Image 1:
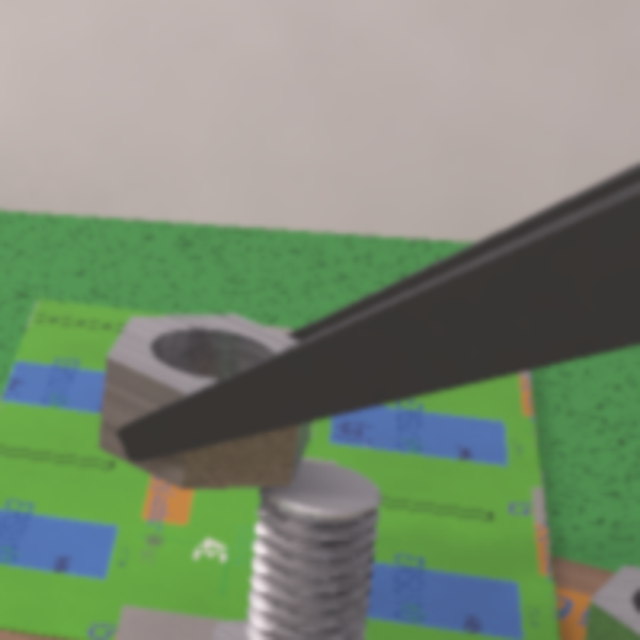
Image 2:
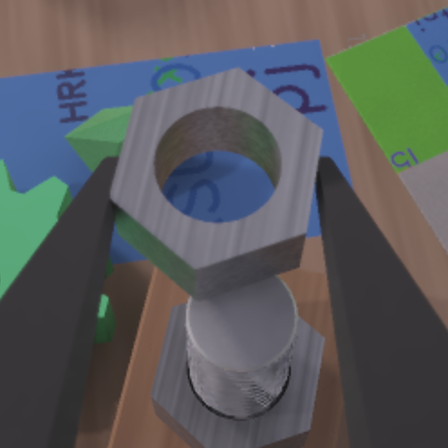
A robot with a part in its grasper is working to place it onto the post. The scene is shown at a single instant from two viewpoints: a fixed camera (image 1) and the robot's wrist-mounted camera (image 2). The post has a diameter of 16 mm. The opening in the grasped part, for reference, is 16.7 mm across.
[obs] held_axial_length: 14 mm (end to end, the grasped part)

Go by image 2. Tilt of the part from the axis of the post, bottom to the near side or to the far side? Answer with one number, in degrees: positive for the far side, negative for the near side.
1
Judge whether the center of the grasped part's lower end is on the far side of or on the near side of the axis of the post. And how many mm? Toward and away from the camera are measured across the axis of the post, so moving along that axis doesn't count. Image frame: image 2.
far side, 16 mm
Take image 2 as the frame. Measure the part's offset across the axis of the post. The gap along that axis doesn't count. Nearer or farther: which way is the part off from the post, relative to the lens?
Farther
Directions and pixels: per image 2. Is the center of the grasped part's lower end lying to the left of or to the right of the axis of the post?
left
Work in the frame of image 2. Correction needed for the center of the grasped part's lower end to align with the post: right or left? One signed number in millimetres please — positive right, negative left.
4
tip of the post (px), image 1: [321, 485]
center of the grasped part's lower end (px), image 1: [204, 445]
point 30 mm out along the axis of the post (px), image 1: [343, 274]
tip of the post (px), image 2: [241, 314]
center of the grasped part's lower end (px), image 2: [218, 203]
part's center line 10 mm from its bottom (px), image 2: [218, 174]
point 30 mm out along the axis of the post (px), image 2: [246, 231]
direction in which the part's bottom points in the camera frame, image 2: [-0.01, 0.47, 0.88]
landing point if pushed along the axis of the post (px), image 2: [218, 208]
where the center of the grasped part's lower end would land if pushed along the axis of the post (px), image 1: [203, 456]
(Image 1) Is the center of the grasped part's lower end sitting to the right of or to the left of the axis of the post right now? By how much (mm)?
left, 16 mm
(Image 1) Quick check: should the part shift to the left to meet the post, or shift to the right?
It should shift to the right.
